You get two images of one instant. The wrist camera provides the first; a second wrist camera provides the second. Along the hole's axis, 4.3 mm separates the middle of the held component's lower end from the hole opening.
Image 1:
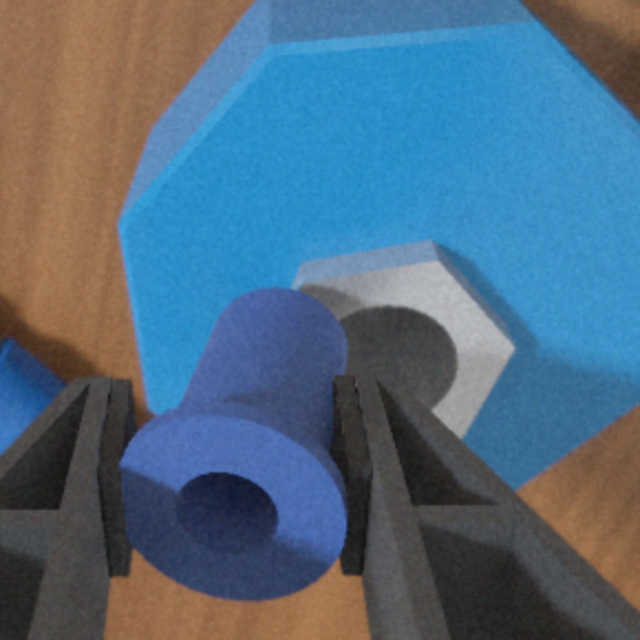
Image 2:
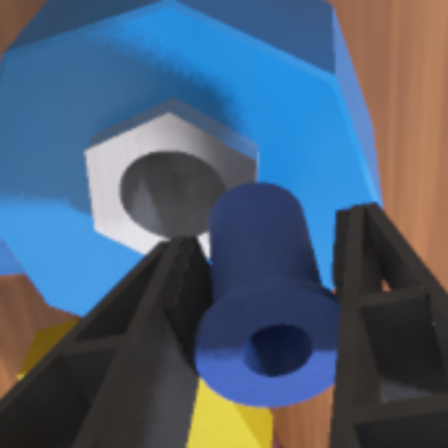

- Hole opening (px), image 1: (384, 367)
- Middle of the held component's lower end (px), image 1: (278, 348)
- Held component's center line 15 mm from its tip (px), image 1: (253, 429)
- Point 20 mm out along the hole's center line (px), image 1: (402, 486)
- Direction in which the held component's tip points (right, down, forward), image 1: [0.23, -0.52, 0.82]
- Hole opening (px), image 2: (173, 196)
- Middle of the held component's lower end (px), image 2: (257, 223)
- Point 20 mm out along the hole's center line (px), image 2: (150, 281)
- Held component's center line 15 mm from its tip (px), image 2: (267, 287)
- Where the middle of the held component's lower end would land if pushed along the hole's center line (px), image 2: (258, 207)
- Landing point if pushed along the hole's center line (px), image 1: (279, 327)
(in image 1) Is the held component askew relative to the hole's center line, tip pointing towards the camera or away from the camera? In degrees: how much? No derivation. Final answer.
3° away
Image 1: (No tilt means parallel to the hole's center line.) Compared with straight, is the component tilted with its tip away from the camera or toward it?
It's tilted with its tip away from the camera.
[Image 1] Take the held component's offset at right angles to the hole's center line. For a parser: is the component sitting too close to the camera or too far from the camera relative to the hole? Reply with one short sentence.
It is too close to the camera.
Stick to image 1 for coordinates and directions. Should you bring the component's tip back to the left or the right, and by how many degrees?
The left, 8°
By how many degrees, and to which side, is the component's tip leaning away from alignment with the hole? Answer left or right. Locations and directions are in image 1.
8 degrees, right
